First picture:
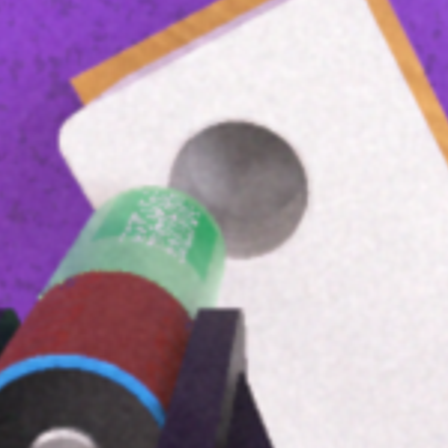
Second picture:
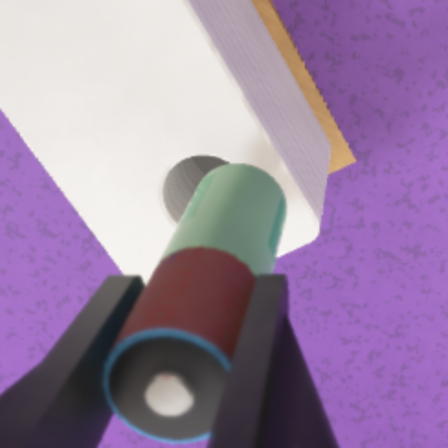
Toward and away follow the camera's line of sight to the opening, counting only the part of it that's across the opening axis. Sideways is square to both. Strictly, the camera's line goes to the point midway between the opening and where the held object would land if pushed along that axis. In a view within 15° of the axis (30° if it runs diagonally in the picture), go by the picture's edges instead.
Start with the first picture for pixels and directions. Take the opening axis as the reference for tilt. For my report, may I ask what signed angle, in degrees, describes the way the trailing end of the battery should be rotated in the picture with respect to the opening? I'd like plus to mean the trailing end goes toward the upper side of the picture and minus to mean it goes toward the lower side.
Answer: +2°
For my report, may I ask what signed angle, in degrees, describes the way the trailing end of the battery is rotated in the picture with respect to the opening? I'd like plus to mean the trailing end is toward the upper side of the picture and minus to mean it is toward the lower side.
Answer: -2°
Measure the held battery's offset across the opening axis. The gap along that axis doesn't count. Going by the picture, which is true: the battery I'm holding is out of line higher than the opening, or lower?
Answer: lower
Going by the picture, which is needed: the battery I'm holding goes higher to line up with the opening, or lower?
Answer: higher
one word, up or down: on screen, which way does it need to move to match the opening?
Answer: up
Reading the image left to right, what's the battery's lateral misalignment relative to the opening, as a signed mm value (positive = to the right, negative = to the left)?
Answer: -7.7 mm
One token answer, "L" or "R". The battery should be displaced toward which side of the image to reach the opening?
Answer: R
